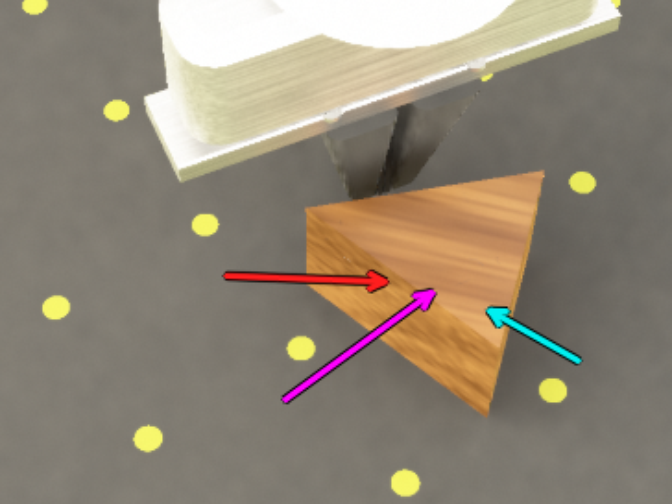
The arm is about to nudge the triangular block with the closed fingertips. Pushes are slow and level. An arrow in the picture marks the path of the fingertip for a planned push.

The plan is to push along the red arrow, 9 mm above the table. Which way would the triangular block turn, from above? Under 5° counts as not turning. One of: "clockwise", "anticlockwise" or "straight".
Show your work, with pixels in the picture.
The push goes from [226, 275] to [384, 281].
In the picture, it goes mostly right.
The center of mass is at [445, 279]. Projected to the push's height, it's at [443, 294].
The push's line passes above the center of mass.
Pushing right, above the center of mass, turns it clockwise.
Answer: clockwise
